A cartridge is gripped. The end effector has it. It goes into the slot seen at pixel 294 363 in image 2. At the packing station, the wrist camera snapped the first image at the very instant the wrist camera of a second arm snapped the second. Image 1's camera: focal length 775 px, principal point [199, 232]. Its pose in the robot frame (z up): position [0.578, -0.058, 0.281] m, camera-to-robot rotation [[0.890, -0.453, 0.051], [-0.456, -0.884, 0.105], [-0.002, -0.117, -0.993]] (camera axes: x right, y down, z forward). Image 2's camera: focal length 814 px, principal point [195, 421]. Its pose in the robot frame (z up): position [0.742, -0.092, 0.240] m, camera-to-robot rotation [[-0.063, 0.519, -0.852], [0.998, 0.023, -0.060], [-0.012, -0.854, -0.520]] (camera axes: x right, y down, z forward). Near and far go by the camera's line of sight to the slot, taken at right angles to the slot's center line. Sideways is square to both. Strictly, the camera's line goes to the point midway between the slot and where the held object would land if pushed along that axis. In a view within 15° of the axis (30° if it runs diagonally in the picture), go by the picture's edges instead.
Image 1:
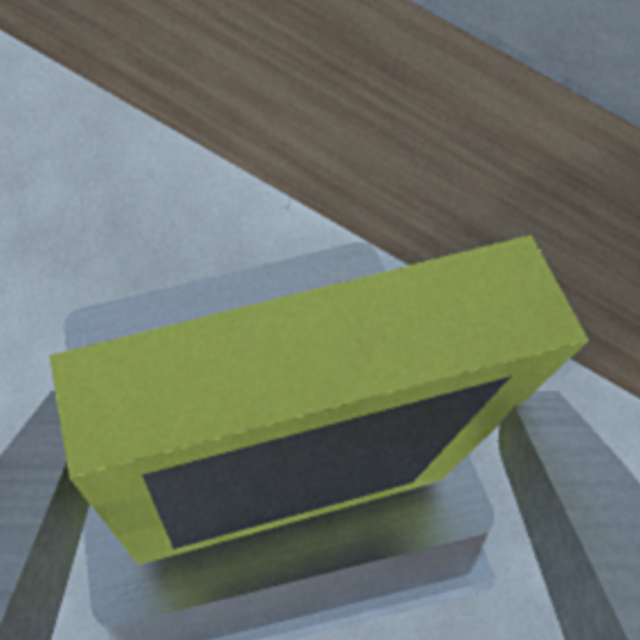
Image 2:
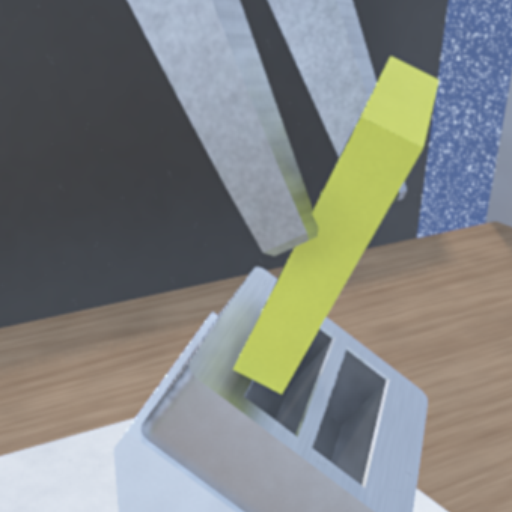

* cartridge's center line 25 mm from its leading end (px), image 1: [293, 438]
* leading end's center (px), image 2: [280, 328]
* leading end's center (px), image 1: [281, 484]
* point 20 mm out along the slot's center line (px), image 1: [260, 390]
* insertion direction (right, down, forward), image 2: [-0.52, 0.63, 0.58]
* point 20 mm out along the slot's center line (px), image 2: [351, 300]
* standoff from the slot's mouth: 0.005 m
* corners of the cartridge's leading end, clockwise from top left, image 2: [280, 274], [320, 294], [281, 394], [232, 369]

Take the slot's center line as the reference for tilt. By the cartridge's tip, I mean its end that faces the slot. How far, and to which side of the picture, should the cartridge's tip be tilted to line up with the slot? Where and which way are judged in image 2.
10° to the left

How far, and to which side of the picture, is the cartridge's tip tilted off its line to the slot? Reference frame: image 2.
10° to the right
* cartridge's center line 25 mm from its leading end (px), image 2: [332, 232]

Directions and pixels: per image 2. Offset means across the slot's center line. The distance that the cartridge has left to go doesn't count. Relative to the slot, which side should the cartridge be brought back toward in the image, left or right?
Right

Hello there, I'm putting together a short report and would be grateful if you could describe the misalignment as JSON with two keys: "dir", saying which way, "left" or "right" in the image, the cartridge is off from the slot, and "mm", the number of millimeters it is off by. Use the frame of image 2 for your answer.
{"dir": "left", "mm": 8}

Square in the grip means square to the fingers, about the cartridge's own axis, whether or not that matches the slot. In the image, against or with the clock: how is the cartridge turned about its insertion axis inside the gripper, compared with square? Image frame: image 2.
against the clock

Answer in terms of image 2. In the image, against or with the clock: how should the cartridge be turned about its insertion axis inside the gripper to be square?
with the clock

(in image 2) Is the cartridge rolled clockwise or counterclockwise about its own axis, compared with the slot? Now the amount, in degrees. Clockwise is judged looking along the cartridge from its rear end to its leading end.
2° counterclockwise
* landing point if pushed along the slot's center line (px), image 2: [267, 343]
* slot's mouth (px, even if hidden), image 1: [269, 451]
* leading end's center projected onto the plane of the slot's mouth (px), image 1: [282, 497]
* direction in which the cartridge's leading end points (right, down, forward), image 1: [0.03, 0.50, 0.86]

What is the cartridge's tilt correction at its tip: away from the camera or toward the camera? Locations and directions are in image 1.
The tip needs 10° toward the camera.
